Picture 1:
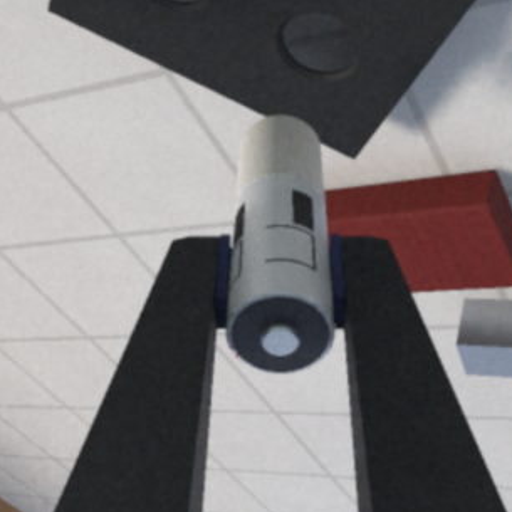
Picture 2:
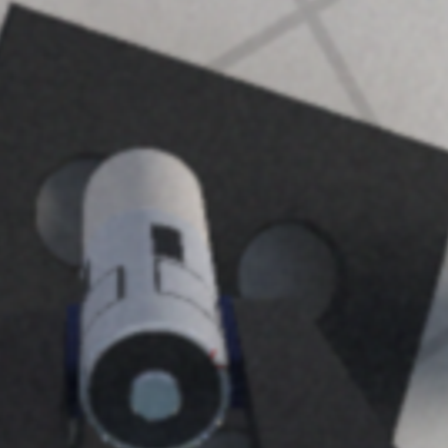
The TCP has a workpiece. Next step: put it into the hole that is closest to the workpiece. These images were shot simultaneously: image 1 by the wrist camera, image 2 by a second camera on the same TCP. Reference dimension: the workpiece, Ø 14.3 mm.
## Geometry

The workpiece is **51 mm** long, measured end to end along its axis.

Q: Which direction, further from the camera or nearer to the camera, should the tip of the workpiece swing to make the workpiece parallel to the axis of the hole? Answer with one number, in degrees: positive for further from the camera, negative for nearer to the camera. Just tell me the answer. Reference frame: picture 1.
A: -23
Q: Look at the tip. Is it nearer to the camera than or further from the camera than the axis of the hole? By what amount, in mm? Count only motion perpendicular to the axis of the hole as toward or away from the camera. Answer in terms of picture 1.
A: 2.0 mm further
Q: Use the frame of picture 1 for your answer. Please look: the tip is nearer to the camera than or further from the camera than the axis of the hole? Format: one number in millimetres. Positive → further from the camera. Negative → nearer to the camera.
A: 2.0
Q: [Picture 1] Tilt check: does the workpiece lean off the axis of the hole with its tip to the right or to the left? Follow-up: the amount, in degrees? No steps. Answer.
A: 10° left
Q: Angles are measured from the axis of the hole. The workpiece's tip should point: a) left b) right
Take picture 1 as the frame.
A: b
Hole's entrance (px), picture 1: [318, 47]
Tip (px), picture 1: [280, 150]
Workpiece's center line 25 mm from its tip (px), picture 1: [280, 229]
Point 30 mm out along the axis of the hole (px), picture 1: [275, 162]
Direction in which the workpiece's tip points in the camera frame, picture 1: [0.00, -0.58, 0.82]
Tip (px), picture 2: [142, 202]
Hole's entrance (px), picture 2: [90, 213]
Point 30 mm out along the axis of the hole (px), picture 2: [151, 219]
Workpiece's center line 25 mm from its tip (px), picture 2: [148, 285]
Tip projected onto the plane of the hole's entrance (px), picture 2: [91, 199]
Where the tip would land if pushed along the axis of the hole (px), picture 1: [315, 55]
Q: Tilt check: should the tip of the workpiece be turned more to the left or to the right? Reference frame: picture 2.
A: left
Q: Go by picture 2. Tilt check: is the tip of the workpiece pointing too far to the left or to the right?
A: right
